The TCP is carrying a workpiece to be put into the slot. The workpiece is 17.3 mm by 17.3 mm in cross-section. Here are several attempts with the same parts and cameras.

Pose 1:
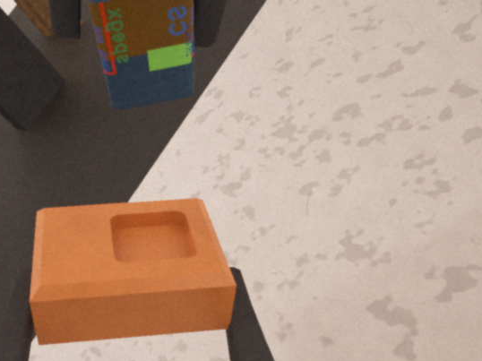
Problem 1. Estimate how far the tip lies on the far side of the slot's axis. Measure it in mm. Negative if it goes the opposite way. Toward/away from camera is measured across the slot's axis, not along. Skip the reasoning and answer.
+12.1

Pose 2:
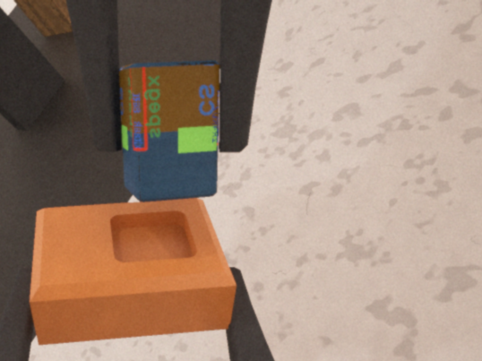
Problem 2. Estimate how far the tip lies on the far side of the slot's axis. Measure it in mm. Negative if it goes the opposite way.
-0.5

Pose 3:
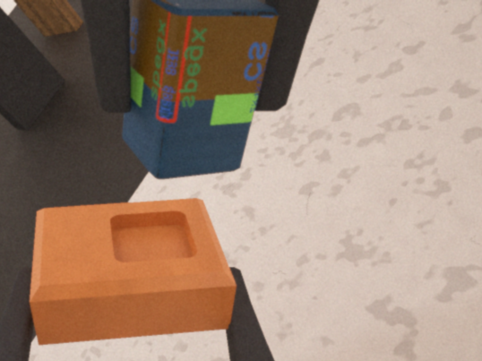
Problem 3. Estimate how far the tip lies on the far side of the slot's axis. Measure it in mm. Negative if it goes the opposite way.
-11.4

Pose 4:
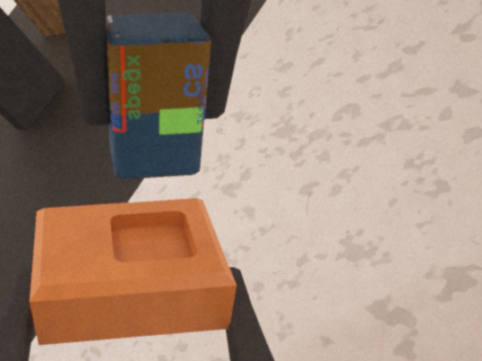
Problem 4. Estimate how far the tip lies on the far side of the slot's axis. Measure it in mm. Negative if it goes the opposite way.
0.0

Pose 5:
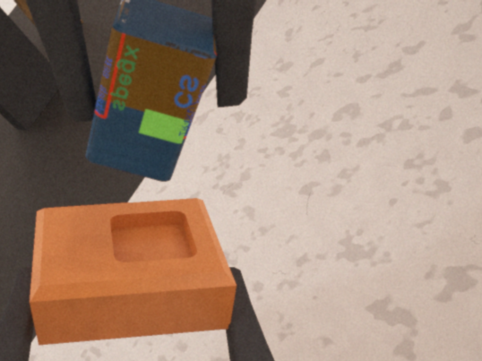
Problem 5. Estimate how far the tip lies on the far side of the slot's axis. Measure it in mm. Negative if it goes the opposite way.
-1.6

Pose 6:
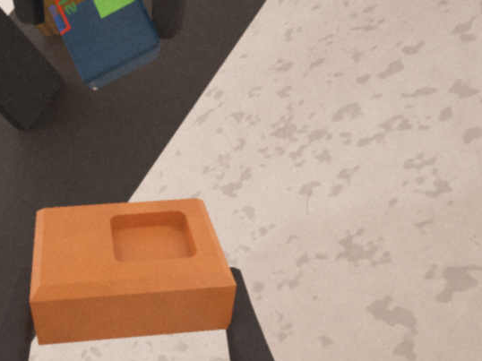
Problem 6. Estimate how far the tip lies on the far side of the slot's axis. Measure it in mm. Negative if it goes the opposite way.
+13.9

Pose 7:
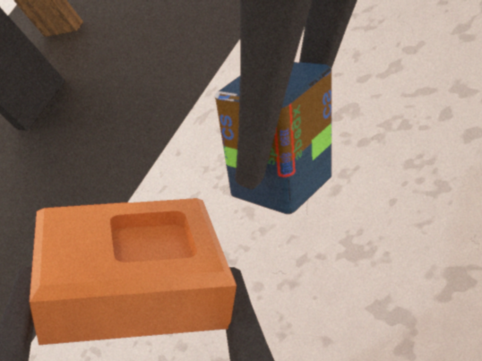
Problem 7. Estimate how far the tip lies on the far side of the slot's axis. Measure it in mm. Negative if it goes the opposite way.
+11.2

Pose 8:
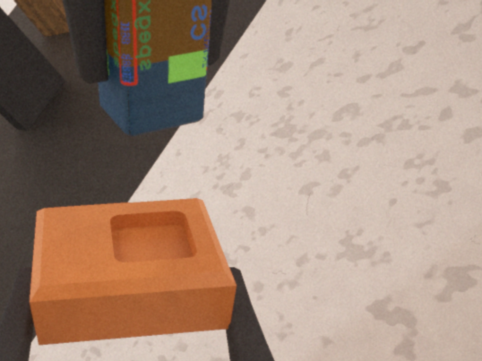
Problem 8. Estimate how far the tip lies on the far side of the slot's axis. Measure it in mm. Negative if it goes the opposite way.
+5.6
